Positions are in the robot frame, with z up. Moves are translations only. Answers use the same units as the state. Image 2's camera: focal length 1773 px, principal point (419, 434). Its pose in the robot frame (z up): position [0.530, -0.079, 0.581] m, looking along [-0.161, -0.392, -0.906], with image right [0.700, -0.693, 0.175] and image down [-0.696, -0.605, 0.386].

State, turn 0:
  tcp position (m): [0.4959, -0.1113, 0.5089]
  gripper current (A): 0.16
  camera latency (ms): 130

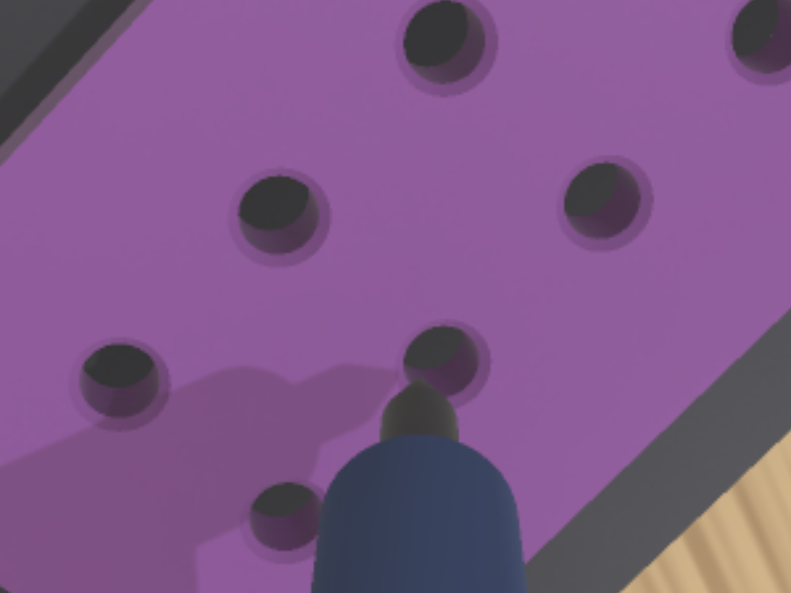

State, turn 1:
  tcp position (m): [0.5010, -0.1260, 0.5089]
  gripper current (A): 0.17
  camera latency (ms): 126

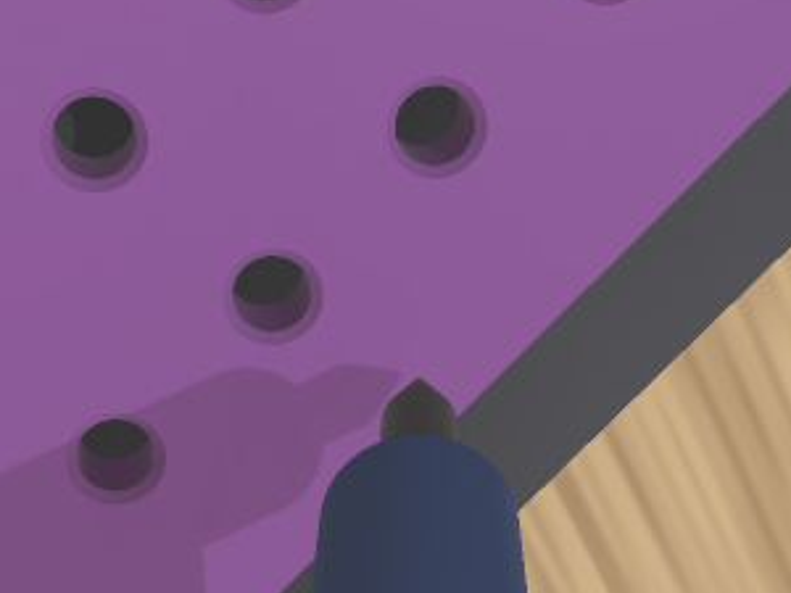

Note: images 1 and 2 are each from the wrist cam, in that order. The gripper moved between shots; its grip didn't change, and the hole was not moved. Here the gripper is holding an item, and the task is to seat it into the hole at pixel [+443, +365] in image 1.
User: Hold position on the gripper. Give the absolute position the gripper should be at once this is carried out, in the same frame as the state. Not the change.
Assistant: [0.5010, -0.1260, 0.5089]
